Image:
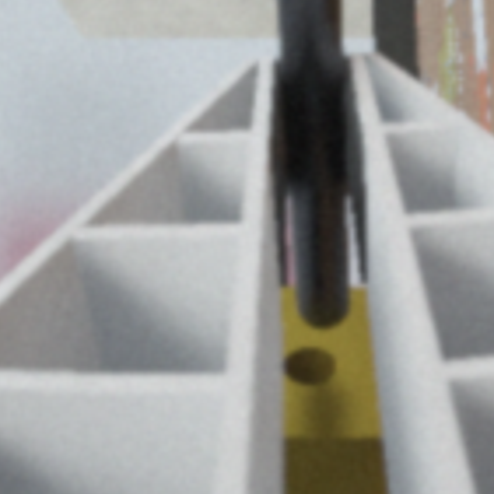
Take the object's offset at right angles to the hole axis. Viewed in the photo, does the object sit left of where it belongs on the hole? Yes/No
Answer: No

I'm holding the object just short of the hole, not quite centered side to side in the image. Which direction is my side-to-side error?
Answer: Rightward.

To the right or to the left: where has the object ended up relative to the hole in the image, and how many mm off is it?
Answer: To the right, 2.3 mm

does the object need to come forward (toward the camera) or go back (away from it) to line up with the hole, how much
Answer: forward, 1.6 mm

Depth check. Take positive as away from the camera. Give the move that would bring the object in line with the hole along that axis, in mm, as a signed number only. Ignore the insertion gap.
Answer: -1.6

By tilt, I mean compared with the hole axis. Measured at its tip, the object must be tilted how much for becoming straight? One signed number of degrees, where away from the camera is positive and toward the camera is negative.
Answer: +2°

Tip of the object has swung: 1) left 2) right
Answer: 2
